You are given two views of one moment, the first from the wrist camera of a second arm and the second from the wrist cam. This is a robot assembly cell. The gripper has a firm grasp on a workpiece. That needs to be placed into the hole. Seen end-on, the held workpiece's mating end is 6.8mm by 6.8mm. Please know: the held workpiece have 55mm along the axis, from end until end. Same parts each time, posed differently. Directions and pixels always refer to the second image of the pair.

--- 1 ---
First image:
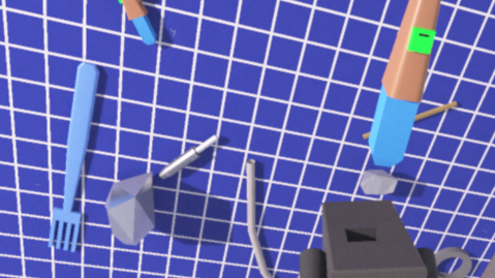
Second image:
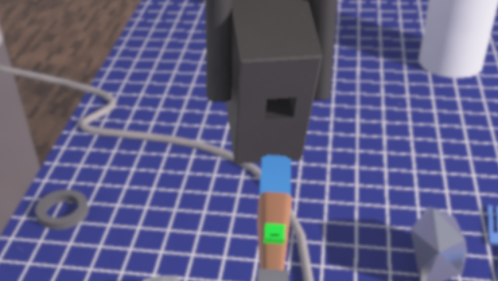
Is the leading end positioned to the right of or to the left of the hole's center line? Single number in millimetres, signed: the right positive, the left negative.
-3.6

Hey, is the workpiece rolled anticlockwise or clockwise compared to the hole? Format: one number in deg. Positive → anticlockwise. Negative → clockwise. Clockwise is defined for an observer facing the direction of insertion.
0
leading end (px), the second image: (275, 161)
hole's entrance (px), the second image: (280, 108)
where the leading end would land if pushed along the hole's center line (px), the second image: (265, 105)

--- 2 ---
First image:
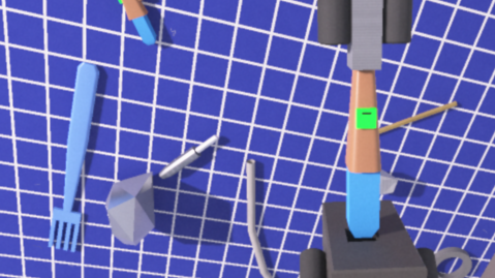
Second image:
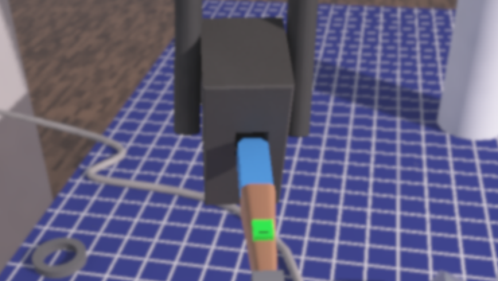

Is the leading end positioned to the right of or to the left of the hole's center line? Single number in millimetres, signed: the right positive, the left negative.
0.0

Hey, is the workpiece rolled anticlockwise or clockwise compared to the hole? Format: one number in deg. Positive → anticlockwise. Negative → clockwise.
0

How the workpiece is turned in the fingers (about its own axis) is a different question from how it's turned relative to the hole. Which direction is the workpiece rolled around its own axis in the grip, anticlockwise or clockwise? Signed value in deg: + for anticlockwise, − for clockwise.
0
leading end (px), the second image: (251, 144)
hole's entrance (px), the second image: (251, 143)
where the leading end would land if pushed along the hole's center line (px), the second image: (251, 143)

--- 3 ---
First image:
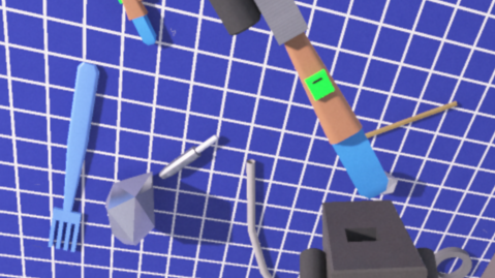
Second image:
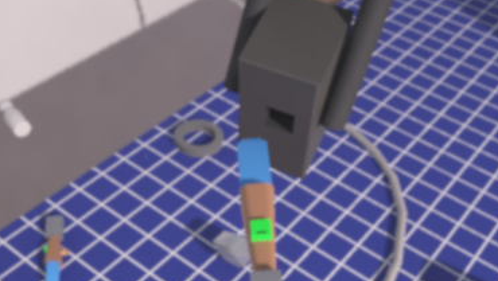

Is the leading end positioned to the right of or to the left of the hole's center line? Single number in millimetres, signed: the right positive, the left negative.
-3.3

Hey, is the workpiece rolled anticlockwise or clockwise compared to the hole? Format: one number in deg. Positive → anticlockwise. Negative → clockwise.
4
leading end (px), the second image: (251, 144)
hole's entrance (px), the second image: (279, 120)
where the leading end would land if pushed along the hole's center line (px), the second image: (271, 105)

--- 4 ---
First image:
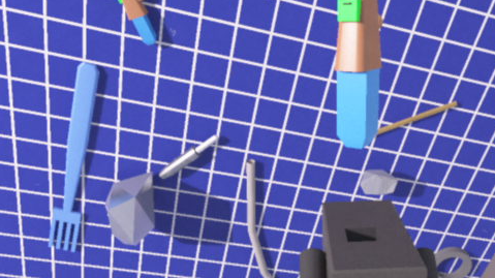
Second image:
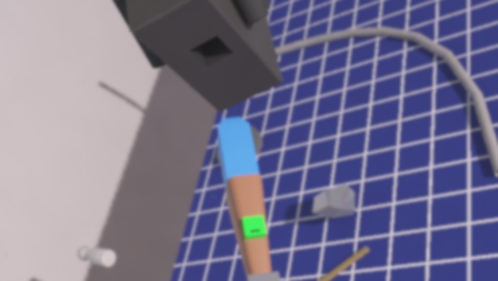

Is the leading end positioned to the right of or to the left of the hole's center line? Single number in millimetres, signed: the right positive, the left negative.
1.2

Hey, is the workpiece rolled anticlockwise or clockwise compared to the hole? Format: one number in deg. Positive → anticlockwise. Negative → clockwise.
-32
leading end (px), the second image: (231, 123)
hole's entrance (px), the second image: (211, 51)
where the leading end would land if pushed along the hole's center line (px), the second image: (216, 49)

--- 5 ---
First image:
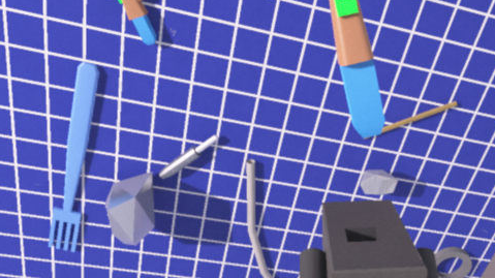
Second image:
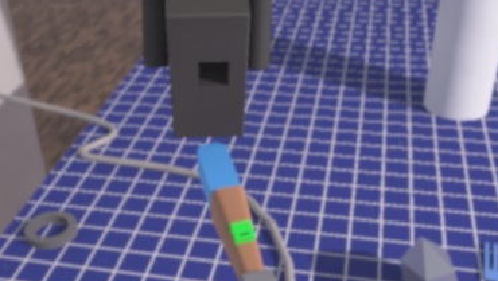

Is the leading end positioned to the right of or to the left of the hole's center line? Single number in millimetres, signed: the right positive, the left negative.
-2.2

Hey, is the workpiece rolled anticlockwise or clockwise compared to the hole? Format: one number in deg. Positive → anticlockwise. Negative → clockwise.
-1
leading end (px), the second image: (208, 149)
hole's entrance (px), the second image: (213, 73)
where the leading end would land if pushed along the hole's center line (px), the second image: (205, 82)
